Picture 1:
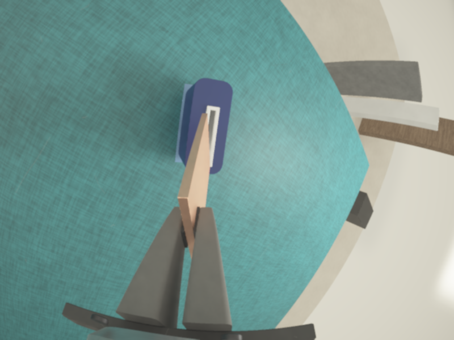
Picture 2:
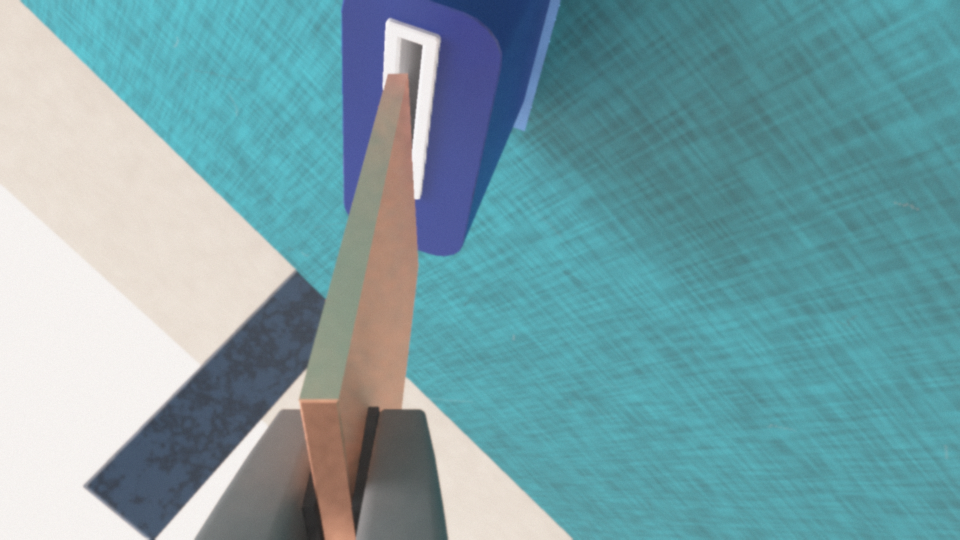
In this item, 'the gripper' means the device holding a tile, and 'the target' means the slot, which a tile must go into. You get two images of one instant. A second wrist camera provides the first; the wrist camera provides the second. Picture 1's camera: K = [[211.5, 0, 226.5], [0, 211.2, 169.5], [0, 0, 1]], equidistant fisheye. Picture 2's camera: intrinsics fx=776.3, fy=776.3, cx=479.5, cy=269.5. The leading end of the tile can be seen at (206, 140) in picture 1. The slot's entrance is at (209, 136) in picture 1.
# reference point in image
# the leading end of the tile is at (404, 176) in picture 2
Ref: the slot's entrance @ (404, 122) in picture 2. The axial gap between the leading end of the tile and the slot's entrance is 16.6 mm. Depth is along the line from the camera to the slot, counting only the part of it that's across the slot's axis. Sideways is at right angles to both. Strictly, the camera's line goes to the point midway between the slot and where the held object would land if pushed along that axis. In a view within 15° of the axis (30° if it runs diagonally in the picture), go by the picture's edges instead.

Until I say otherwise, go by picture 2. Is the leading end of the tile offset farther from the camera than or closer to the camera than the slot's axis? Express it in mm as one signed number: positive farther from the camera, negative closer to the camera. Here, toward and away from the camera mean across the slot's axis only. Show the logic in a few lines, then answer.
Picture 2: leading end at (404, 176), slot at (404, 122)
Picture 1: leading end at (206, 140), slot at (209, 136)
Let g be the gap along the axis, d the offset away from picture 2's camera, and s the offset to the right in picture 2
s ≈ 5.5 mm
In picture 2 it looks 10.0 mm out along the axis: 0.76 g + 0.65 d - 0.01 s = 10.0
In picture 1 it looks 3.8 mm across the axis (down is positive): -1.0 d - 0.03 s = 3.8
Solving: g = 16.6 mm, d = -4.0 mm
=> -4.0
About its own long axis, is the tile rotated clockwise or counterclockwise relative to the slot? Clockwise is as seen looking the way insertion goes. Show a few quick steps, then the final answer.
Across its leading end, its midline runs from (394, 176) to (413, 176)
Matched to the slot, that would run from (395, 175) to (413, 178)
So it's rolled about 12° counterclockwise
=> Counterclockwise
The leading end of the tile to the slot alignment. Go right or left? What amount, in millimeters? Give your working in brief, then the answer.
Leading end at (404, 176), slot at (404, 122)
Gap along the axis ≈ 16.6 mm
Pushed straight in, it lands at (431, 124)
Its miss has a component of 24.7 px right
Scale that way ≈ 4.5 px/mm
Offset = 24.7 / 4.5 = 5.5 mm
=> 5.5 mm left
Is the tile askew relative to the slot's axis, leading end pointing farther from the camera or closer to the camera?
Farther
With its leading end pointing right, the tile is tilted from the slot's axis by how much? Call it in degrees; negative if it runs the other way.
-8
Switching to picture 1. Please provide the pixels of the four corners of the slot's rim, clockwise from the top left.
(210, 109), (215, 110), (208, 163), (203, 162)
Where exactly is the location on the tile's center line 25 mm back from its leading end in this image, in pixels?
(203, 157)
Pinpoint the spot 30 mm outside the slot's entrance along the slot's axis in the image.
(219, 140)
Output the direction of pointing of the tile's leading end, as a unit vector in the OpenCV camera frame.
[0.00, -0.57, 0.82]
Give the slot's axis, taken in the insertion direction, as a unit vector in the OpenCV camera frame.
[-0.31, -0.23, 0.92]
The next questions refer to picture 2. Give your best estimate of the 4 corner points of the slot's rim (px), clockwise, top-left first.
(399, 39), (422, 47), (407, 189), (390, 182)
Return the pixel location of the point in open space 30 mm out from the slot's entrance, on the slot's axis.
(351, 220)
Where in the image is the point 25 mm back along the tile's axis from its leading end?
(393, 240)
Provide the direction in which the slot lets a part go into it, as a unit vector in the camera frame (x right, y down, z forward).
[0.31, -0.78, 0.55]
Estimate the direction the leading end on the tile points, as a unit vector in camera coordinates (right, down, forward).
[0.00, -0.57, 0.82]
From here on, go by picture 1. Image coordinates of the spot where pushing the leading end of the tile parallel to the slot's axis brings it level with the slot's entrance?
(202, 138)
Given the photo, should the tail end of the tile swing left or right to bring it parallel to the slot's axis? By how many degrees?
17 deg right
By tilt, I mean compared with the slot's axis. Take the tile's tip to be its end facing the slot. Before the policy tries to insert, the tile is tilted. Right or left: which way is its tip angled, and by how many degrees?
Right, 17 degrees
